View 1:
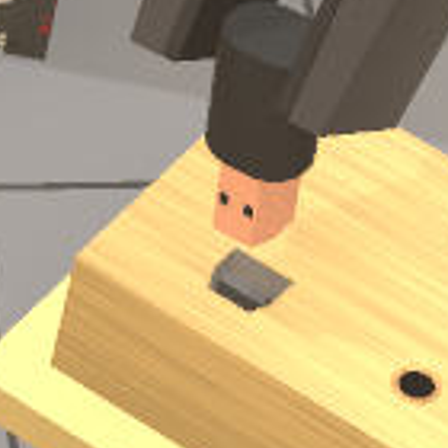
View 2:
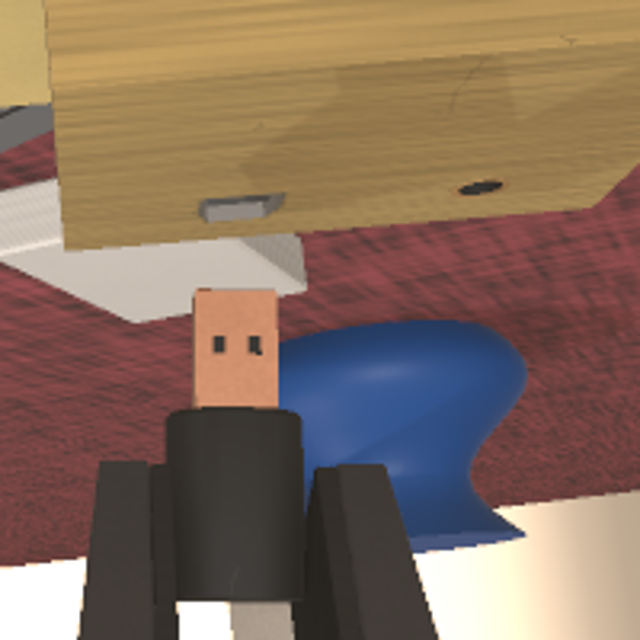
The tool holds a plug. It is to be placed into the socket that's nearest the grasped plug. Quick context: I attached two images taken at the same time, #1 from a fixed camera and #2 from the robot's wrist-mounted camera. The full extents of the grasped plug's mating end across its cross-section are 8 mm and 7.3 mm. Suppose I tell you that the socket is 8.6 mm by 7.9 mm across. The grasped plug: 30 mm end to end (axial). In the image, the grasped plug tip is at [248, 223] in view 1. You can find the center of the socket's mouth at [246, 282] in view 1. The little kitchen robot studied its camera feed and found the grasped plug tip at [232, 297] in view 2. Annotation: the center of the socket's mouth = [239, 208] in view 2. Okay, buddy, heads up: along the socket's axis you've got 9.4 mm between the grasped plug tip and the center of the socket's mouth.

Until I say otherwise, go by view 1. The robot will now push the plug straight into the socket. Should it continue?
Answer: No. Swing the plug's back end 5° right and 2° towards the camera, pivoting on its tip. Move the plug 2 mm right and 1 mm towards the camera. Then slide it straight in.
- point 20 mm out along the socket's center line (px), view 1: [278, 169]
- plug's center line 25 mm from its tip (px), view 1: [271, 66]
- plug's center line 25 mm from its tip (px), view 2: [234, 548]
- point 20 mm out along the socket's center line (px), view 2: [261, 399]
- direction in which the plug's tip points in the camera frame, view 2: [0.02, -0.97, 0.24]
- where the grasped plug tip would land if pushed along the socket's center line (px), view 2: [222, 209]
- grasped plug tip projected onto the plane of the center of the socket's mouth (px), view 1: [234, 275]
